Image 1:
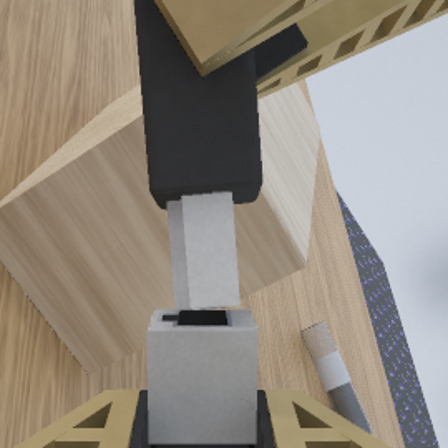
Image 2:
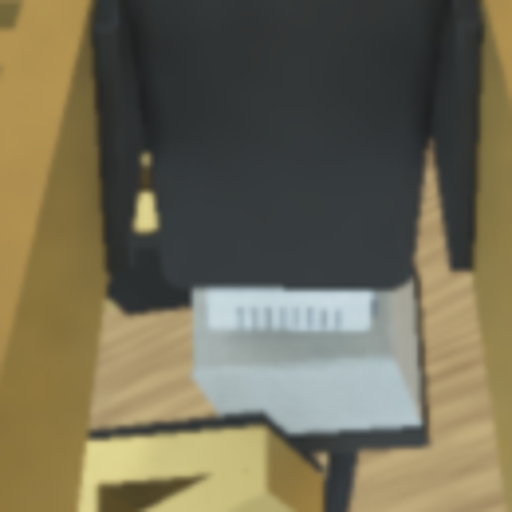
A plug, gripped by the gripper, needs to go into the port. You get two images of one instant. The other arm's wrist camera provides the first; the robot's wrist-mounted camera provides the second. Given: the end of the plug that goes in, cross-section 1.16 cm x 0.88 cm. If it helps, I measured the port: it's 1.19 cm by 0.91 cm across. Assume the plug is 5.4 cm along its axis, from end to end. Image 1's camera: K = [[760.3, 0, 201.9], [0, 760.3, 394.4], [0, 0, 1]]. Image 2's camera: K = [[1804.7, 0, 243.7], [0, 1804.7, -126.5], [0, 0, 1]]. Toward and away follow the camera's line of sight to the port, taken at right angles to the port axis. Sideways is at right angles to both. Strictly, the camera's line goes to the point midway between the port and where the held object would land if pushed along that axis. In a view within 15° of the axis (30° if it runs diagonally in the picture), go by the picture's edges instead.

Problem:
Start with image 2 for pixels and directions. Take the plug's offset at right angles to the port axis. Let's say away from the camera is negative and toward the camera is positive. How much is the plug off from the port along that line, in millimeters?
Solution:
+1.7 mm
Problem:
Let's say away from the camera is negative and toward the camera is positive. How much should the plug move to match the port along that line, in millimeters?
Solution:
-1.7 mm
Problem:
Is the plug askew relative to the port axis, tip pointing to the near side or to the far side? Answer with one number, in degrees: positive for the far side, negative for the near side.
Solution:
0
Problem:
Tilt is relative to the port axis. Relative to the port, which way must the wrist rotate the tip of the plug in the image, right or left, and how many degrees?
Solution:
Right, 11 degrees
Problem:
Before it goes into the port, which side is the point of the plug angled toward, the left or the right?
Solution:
It's angled toward the left.
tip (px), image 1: (215, 308)
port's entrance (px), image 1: (202, 317)
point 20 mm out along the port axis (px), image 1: (202, 169)
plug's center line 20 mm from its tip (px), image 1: (204, 161)
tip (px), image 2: (289, 289)
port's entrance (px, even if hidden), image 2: (290, 272)
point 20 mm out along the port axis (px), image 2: (237, 163)
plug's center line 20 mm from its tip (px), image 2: (288, 156)
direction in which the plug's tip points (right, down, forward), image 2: [0.02, 0.62, 0.79]
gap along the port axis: 1.4 mm
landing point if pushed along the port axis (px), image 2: (292, 295)
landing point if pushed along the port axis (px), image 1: (215, 317)
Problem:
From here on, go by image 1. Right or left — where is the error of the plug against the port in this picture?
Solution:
Right
